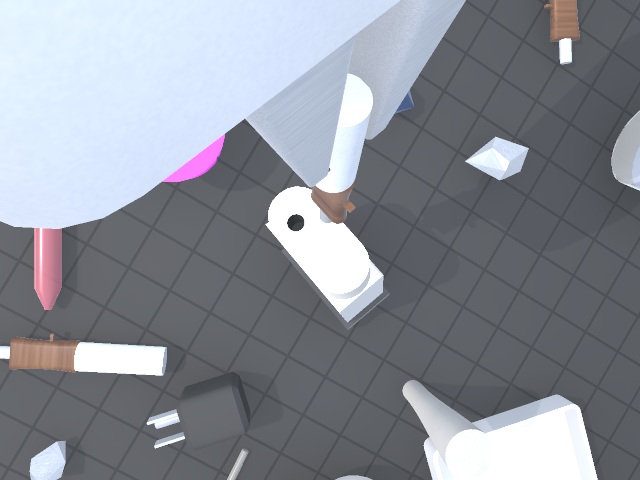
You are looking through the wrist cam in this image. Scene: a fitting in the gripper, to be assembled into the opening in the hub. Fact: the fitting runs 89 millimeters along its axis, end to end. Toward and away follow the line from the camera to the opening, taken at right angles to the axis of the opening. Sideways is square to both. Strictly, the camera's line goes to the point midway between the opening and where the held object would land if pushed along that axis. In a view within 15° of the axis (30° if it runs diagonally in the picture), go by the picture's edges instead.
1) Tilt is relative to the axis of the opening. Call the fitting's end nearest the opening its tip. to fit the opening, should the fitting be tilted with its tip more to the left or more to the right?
right
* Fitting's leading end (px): (327,216)
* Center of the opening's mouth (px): (295,222)
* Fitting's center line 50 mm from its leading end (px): (333,165)
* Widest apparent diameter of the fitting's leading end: 16 px
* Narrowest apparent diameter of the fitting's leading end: 15 px
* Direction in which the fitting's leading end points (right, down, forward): [-0.03, 0.28, 0.96]
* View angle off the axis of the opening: 17°
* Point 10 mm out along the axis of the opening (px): (292,216)
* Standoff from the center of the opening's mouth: 0.0008 m
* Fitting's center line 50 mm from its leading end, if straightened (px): (312,174)
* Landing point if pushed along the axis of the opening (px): (327,216)
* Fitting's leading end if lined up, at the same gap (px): (295,222)
